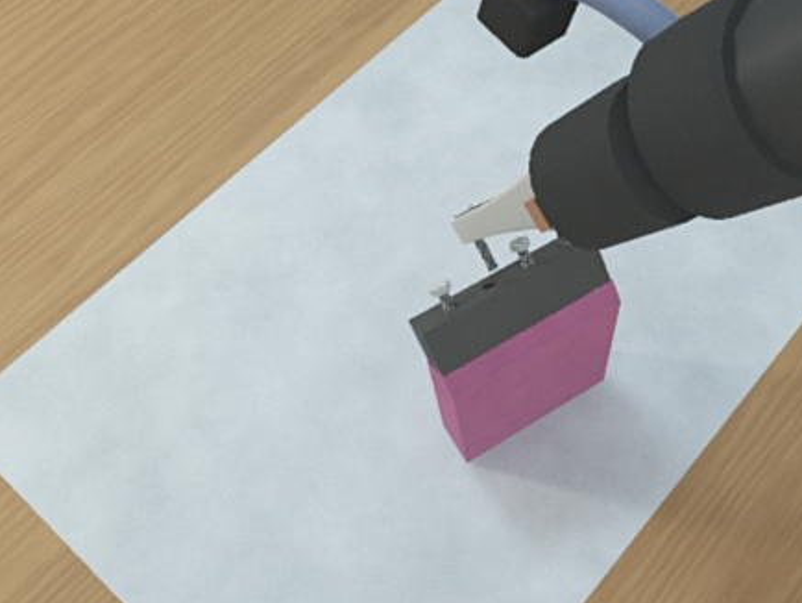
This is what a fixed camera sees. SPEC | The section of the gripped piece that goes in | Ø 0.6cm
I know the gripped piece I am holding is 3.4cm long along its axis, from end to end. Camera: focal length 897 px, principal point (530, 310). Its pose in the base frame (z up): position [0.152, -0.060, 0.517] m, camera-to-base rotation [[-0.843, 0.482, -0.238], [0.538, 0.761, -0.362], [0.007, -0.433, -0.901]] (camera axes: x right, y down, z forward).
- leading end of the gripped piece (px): (493, 268)
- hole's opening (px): (489, 285)
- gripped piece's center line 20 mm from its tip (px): (475, 234)
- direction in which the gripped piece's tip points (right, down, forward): [0.44, 0.83, 0.35]
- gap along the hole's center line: 2 mm
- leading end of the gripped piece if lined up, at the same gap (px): (487, 280)
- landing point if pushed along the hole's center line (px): (495, 273)
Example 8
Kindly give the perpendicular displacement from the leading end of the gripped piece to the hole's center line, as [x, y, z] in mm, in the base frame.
[7.9, 7.3, 6.9]
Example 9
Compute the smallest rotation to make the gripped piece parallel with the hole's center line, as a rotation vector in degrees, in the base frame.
[-4, -2, -2]
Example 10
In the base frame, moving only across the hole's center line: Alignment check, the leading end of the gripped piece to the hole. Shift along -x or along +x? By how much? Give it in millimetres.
8 mm +x
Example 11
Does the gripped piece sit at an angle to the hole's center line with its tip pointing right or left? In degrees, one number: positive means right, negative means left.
4
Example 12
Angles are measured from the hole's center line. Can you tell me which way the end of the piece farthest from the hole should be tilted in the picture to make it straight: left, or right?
Right
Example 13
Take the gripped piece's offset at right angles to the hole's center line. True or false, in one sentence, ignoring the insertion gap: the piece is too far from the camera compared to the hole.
True, it is too far from the camera.
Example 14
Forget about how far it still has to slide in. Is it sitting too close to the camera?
No
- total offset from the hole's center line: 13 mm
